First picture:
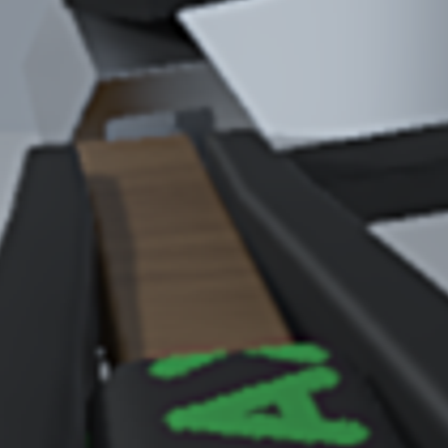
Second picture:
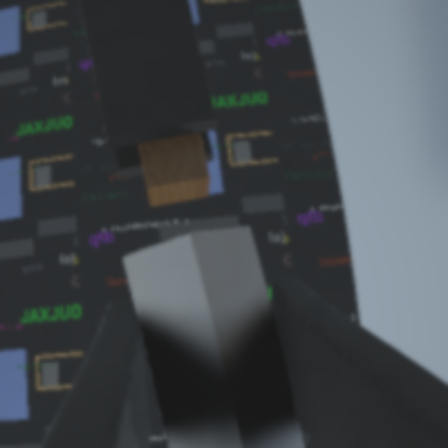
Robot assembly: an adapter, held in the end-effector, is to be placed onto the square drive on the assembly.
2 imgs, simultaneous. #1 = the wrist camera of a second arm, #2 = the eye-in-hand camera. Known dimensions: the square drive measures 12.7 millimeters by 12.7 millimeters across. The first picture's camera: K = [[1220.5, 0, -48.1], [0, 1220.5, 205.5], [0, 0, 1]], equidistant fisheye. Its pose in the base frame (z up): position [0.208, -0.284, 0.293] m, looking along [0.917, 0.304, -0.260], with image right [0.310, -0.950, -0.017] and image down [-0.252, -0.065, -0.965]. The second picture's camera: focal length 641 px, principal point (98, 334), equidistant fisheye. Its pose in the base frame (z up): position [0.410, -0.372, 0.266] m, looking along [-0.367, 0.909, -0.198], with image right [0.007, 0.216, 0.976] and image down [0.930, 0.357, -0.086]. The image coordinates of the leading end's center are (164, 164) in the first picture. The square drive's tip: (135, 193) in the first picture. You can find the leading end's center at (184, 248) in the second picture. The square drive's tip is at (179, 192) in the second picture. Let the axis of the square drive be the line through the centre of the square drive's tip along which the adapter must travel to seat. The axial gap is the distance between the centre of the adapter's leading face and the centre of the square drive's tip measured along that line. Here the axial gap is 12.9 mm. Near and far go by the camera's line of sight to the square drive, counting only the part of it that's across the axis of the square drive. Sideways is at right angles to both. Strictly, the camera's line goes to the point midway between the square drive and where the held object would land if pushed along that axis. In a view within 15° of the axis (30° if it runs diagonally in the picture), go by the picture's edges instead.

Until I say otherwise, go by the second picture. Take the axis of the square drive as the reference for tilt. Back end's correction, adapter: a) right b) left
b

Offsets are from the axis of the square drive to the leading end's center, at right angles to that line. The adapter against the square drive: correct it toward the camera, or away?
away

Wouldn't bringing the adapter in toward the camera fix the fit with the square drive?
No

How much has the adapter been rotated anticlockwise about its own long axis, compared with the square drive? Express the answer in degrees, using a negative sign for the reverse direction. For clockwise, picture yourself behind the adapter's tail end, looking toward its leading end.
-3

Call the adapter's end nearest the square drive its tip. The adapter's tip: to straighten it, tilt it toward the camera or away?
Away, by 3°.

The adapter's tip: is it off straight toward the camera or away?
Toward, by 3°.
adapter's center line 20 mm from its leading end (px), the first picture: (137, 108)
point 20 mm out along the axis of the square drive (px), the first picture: (117, 138)
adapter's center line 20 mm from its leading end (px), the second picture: (210, 349)
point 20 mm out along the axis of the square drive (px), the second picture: (197, 286)
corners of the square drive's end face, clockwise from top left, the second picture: (147, 188), (210, 176), (208, 196), (150, 206)
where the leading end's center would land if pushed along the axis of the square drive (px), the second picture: (172, 186)
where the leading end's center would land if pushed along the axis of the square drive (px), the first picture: (180, 201)
